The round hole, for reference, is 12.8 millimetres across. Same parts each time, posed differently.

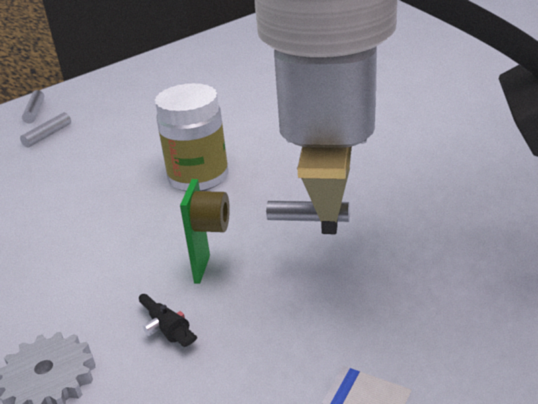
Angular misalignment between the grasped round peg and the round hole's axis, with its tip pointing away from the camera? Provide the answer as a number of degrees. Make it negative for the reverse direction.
2
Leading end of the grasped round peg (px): (268, 210)
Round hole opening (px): (225, 212)

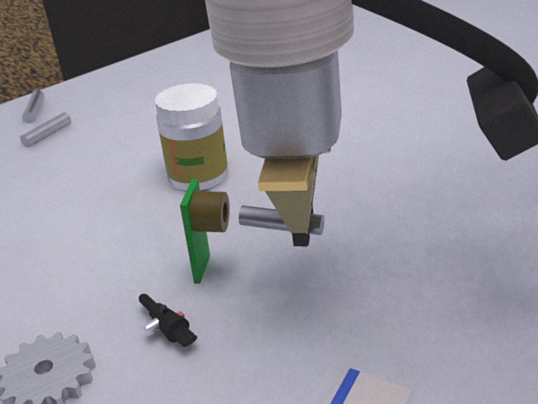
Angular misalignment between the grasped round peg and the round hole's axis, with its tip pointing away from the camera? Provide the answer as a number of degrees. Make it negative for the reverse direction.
6
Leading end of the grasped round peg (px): (241, 215)
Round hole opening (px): (225, 212)

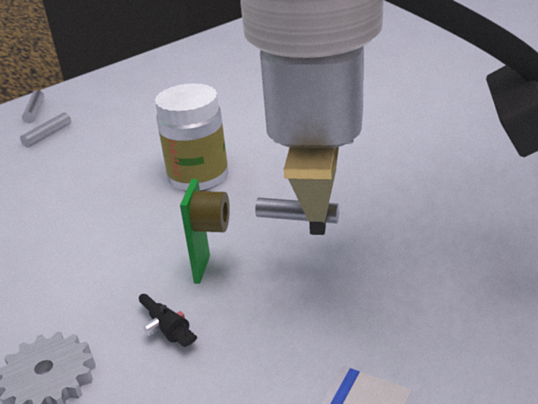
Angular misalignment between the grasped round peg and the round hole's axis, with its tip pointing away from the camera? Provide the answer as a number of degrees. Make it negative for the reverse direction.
4
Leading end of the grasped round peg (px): (257, 207)
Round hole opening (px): (225, 212)

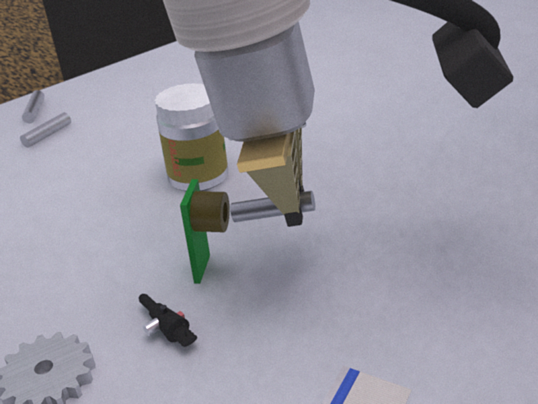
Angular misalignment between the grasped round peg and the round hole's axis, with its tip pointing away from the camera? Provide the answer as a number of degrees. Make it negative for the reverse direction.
4
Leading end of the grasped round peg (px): (233, 212)
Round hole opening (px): (225, 212)

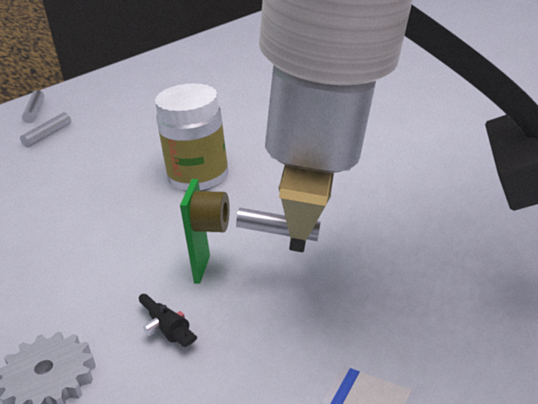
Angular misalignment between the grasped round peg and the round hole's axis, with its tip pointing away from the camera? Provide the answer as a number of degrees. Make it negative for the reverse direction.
-6
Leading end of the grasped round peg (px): (237, 217)
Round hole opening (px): (225, 212)

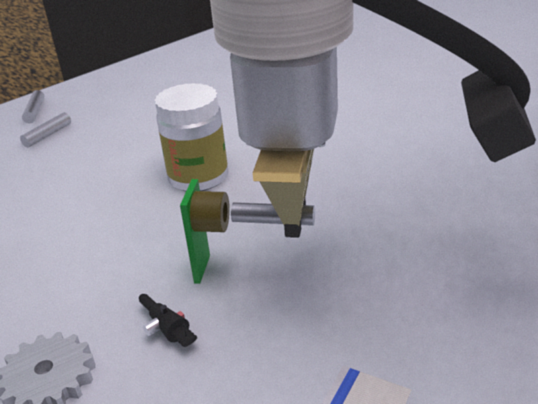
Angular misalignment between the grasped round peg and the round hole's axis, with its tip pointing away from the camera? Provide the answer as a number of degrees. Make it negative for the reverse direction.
1
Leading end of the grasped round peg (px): (233, 212)
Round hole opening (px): (225, 212)

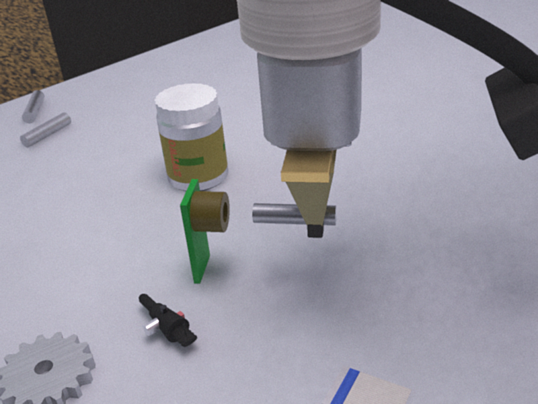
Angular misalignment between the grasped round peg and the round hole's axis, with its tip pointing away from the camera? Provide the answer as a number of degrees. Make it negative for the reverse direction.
0
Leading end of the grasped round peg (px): (254, 213)
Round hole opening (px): (225, 212)
